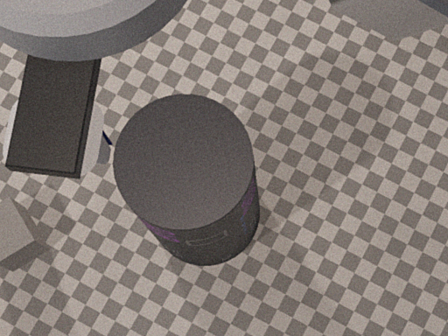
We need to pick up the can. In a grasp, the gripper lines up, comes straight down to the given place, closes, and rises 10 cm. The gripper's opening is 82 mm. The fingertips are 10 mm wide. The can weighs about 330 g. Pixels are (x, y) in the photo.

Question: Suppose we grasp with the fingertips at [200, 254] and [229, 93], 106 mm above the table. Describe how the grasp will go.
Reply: It's held firmly, and lifts cleanly.
